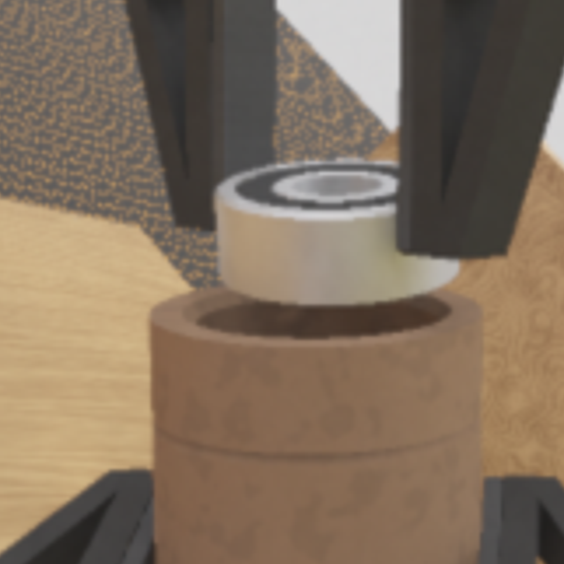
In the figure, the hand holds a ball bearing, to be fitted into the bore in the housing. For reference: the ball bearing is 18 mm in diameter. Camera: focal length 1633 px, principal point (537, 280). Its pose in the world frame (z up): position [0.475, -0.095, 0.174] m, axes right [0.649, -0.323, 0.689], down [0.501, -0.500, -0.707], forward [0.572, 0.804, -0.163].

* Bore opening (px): (318, 309)
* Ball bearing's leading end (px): (340, 269)
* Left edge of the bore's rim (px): (195, 310)
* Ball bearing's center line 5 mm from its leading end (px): (338, 205)
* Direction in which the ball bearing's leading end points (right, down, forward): [0.00, 0.96, 0.29]
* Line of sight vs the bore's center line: 78 degrees
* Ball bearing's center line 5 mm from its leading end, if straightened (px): (340, 204)
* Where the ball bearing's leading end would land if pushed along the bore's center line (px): (340, 305)
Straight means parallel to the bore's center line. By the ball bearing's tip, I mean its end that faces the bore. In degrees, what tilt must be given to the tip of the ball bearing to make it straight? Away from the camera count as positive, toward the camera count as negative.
-6°
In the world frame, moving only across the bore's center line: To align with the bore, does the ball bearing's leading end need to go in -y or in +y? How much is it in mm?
-y, 1.0 mm
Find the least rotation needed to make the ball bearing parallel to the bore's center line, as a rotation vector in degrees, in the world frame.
[-3, 3, -4]
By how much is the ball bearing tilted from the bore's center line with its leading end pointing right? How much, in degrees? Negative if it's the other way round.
2
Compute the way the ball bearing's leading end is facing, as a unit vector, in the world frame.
[0.64, -0.25, -0.72]
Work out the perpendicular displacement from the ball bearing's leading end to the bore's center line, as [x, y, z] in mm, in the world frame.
[-1.8, -1.0, -1.0]
